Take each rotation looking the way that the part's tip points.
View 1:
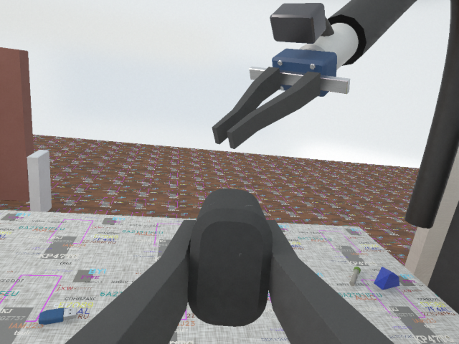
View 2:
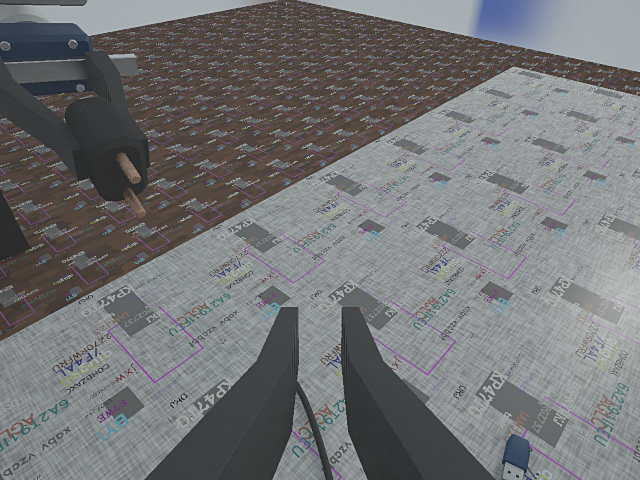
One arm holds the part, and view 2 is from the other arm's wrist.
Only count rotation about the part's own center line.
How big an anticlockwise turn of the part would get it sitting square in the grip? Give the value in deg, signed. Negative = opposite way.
4.3
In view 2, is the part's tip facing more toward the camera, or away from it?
Toward
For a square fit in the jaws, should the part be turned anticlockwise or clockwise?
Anticlockwise
